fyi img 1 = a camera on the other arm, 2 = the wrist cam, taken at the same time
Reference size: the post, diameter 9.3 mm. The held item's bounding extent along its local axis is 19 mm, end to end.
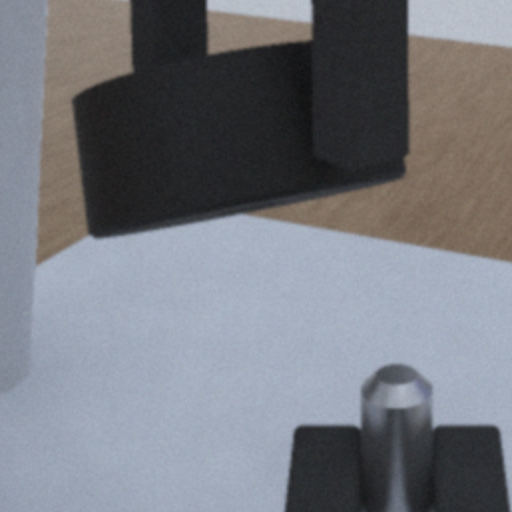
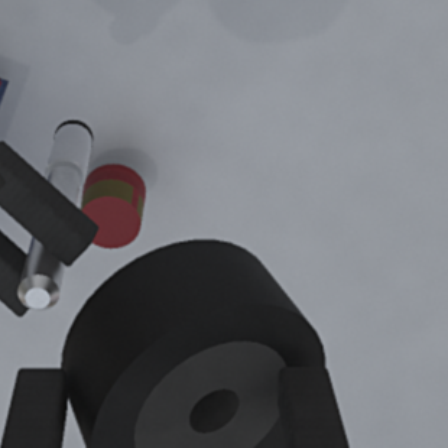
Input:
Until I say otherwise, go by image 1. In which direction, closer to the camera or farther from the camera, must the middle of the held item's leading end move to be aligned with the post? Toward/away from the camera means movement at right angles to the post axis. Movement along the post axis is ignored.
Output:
Closer
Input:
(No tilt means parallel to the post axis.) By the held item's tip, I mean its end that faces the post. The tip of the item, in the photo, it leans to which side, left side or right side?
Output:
right
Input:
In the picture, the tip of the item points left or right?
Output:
right
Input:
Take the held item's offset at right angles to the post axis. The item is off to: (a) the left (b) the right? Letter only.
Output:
a
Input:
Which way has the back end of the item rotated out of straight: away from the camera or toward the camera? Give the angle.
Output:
Away from the camera, 21°
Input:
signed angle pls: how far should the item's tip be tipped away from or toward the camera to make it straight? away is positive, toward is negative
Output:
+21°
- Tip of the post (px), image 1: (396, 374)
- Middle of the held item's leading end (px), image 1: (251, 208)
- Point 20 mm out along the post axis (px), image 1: (395, 222)
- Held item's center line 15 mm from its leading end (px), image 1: (235, 105)
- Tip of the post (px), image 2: (37, 298)
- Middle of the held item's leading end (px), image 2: (171, 335)
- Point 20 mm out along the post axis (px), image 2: (22, 363)
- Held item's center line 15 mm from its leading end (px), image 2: (203, 392)
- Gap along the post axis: 14.5 mm
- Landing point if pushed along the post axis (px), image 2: (170, 289)
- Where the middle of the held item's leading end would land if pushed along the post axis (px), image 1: (253, 304)
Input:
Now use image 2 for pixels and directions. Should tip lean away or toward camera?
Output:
away
